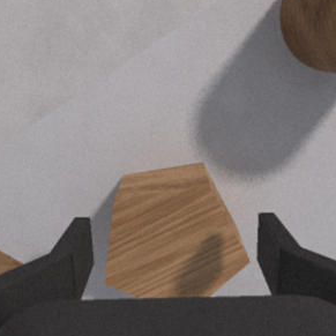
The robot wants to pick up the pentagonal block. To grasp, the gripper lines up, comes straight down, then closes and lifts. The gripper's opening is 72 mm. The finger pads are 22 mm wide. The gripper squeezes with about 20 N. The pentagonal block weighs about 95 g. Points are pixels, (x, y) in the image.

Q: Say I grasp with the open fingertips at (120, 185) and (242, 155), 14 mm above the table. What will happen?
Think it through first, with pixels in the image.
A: Way in: a finger hits the pentagonal block at (113, 204).
Answer: A finger hits the pentagonal block on the way in.
